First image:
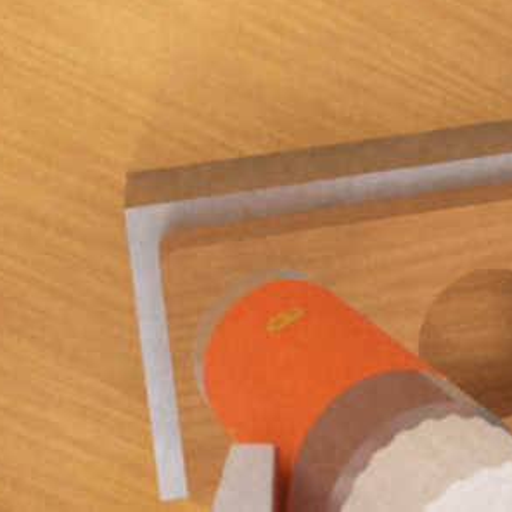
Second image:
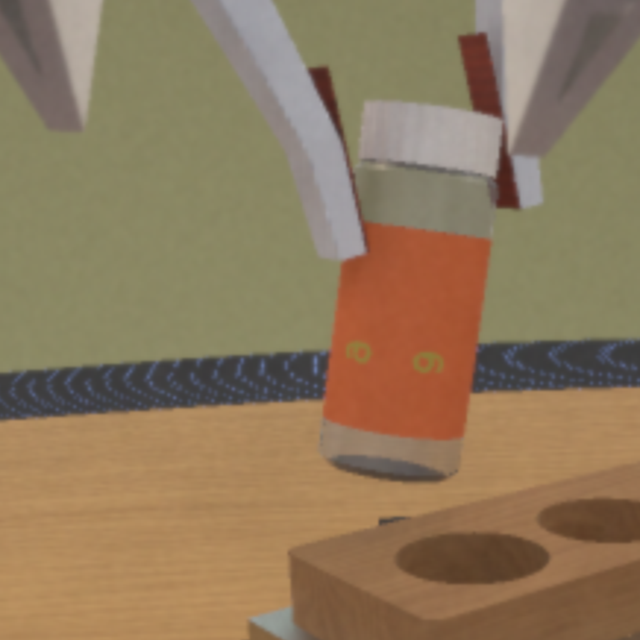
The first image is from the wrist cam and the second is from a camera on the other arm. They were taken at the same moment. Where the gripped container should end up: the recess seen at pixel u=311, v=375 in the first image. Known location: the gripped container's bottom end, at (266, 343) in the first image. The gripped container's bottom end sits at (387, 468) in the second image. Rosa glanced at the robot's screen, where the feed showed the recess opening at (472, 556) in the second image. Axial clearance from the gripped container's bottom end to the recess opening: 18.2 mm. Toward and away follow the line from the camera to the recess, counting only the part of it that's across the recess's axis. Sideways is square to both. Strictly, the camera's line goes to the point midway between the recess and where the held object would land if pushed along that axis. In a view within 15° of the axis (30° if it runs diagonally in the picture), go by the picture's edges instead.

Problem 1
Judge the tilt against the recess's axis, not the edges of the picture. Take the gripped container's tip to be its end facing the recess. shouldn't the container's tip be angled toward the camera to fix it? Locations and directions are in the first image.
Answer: no
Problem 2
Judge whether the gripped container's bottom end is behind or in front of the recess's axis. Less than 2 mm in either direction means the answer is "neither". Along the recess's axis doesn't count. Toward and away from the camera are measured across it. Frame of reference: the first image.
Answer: In front
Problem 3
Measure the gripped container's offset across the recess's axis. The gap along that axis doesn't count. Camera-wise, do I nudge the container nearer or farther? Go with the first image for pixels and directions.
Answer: farther
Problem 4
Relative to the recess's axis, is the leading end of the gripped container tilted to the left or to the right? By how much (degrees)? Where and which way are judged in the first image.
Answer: Left, 10.4°
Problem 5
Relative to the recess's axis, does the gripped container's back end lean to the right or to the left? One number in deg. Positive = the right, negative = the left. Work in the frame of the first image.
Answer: 10.4
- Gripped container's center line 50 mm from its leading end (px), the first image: (388, 474)
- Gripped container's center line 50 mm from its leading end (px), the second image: (418, 234)
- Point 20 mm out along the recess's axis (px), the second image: (470, 466)
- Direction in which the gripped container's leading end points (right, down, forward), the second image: [-0.11, 0.94, 0.31]
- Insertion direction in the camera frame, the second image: [0.08, 0.92, 0.37]
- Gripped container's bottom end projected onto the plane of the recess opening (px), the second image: (390, 549)
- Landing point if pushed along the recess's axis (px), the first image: (254, 311)
